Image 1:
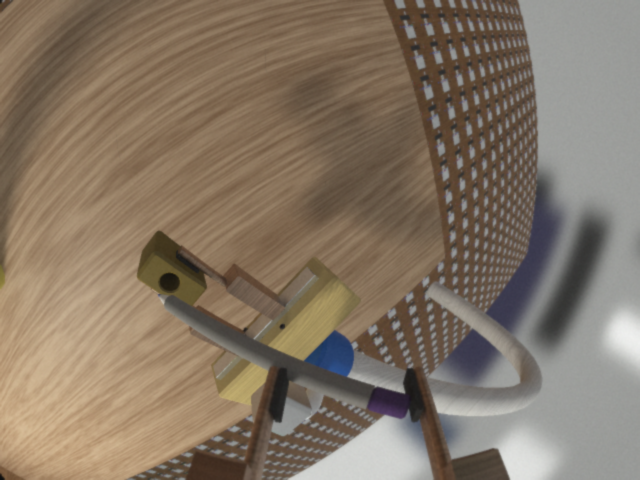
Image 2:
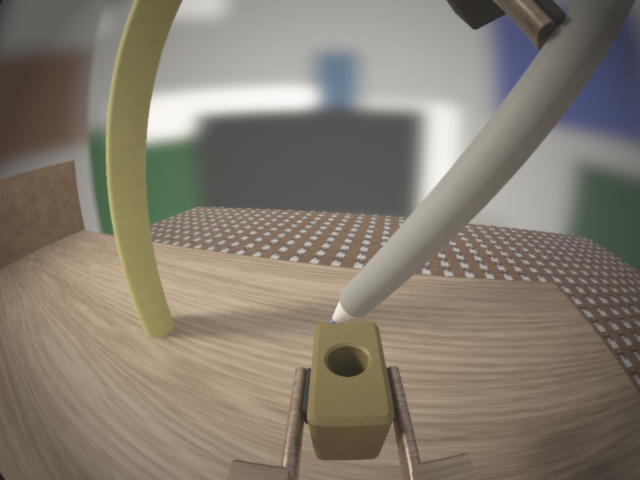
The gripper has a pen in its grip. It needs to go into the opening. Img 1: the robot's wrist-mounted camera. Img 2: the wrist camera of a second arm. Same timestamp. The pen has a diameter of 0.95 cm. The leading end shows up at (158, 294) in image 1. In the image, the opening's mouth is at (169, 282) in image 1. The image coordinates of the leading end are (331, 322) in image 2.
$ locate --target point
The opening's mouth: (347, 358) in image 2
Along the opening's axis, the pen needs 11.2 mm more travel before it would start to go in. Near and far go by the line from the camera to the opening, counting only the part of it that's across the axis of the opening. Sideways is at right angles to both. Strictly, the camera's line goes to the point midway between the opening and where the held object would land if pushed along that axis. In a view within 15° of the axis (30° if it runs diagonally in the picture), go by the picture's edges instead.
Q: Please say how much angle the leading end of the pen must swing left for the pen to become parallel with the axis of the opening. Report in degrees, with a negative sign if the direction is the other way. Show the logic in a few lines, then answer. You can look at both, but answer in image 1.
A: Leading end at (158, 294)
50 mm back along its center line: (212, 329)
If it were straight, that would be at (160, 359)
The difference has a component of 55.9 px right
At about 2.12 px/mm, that's 55.9 / 2.12 = 26.4 mm
Its rear end leans asin(26.4 / 50) = 32° that way, so its leading end points left
=> -32

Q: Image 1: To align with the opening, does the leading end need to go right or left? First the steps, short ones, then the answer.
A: Leading end at (158, 294), opening at (169, 282)
Gap along the axis ≈ 11.2 mm
Pushed straight in, it lands at (158, 284)
Its miss has a component of 11.3 px left
Scale that way ≈ 1.51 px/mm
Offset = 11.3 / 1.51 = 7.5 mm
=> Right
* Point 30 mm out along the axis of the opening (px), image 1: (171, 313)
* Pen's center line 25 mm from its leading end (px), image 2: (376, 281)
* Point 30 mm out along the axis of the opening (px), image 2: (350, 282)
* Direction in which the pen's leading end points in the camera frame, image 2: [-0.45, 0.63, 0.63]
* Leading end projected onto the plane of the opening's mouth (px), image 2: (332, 347)

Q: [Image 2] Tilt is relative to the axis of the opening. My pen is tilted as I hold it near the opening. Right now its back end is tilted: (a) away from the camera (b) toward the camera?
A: b
